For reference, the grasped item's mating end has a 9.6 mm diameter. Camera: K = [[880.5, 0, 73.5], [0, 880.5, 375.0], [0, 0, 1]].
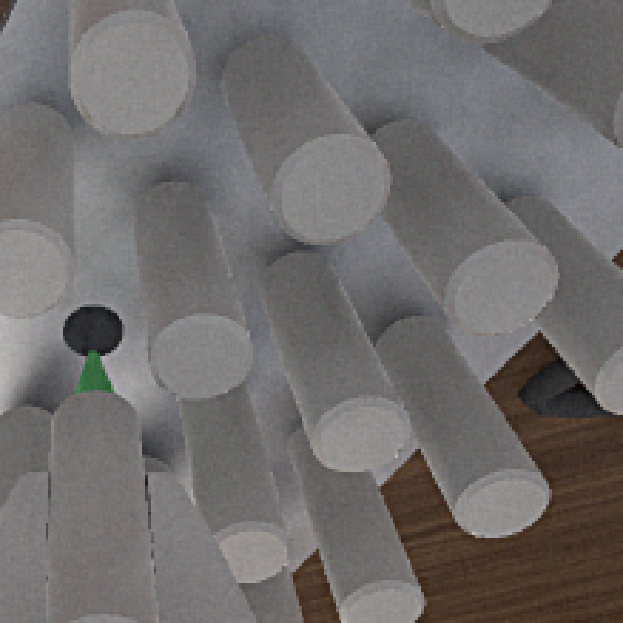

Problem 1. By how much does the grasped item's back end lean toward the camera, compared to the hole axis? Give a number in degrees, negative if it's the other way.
0
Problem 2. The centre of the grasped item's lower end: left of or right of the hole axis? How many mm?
0 mm
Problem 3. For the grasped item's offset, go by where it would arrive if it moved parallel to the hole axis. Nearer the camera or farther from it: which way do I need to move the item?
Farther from it.
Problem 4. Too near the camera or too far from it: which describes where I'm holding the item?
Too near the camera.
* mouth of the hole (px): [93, 331]
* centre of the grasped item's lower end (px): [93, 355]
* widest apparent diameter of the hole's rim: 61 px
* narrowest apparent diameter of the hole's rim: 52 px
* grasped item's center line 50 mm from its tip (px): [100, 570]
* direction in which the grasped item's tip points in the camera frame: [0.00, -0.58, 0.82]
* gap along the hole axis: 12 mm
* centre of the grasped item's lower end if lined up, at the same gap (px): [94, 368]
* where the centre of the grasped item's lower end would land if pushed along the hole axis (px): [92, 318]
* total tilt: 0 deg
